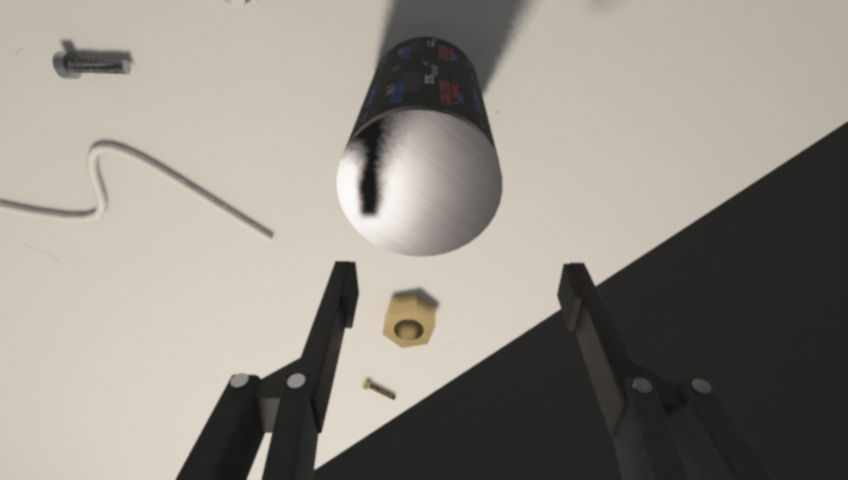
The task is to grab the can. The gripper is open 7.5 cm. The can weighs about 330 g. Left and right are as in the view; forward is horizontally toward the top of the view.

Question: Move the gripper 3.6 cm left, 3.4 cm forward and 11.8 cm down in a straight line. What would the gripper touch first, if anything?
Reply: The can
